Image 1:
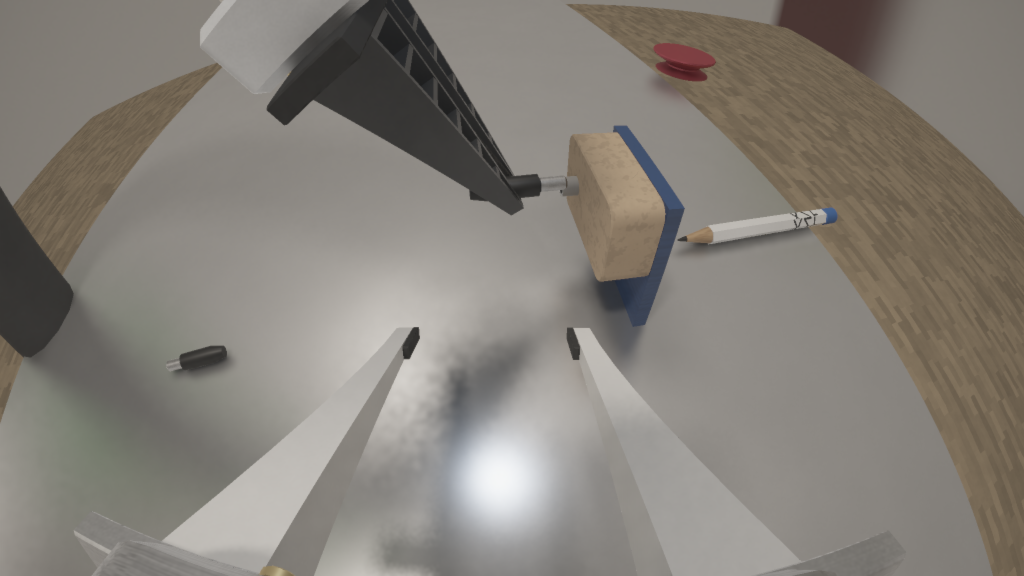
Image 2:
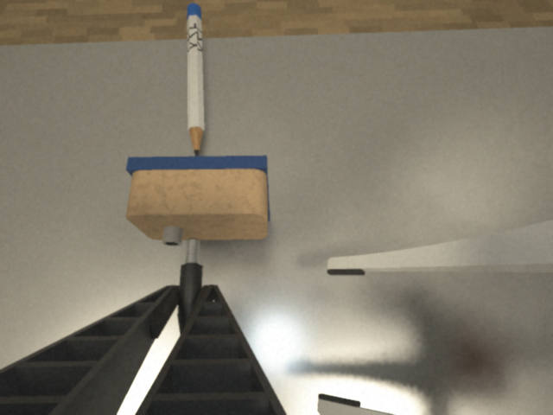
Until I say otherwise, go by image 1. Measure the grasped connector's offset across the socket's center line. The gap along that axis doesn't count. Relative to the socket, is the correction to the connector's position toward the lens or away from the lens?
Away from the lens
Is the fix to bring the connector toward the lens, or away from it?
Away from the lens, 16.0 mm.
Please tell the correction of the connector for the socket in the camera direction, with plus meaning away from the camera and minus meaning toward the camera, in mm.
+16.0 mm
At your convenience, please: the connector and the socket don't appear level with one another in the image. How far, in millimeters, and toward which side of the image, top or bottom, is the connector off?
Toward the top, 1.6 mm
